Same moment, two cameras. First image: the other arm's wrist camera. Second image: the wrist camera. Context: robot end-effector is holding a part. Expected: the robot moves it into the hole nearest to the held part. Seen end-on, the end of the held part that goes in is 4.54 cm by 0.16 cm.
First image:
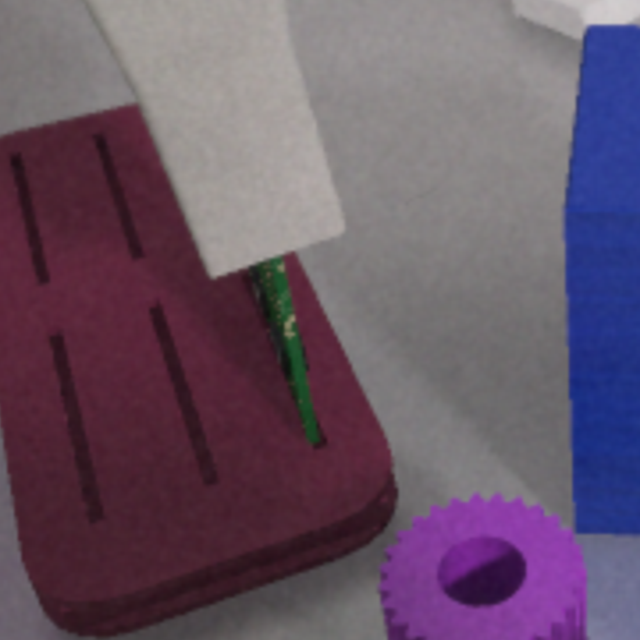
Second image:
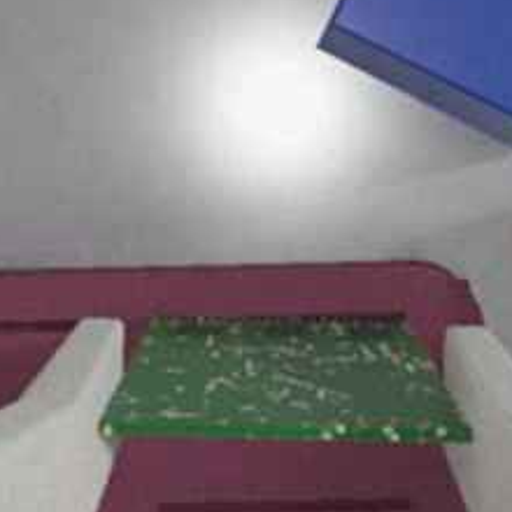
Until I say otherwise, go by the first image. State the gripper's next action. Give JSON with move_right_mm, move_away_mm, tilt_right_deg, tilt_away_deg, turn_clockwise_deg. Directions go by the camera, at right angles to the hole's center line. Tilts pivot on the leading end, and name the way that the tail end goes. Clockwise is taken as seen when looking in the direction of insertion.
{"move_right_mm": -0.1, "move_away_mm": 0.0, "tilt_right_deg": 0, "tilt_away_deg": 1, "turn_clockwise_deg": -3}
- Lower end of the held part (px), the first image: (280, 347)
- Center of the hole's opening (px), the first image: (281, 353)
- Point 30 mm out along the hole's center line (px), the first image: (248, 199)
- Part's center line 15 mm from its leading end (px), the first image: (265, 273)
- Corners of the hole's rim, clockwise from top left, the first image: (240, 274), (252, 271), (329, 446), (314, 450)
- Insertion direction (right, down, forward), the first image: [0.04, 0.79, 0.61]
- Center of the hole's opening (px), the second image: (280, 321)
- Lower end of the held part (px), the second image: (280, 322)
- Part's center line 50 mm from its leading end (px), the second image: (283, 409)
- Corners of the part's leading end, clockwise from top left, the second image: (157, 314), (403, 320), (403, 329), (157, 324)
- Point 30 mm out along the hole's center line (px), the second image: (280, 365)
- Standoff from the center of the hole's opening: 1.3 mm
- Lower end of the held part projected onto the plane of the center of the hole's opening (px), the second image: (280, 320)
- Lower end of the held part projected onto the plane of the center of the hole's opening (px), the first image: (282, 353)
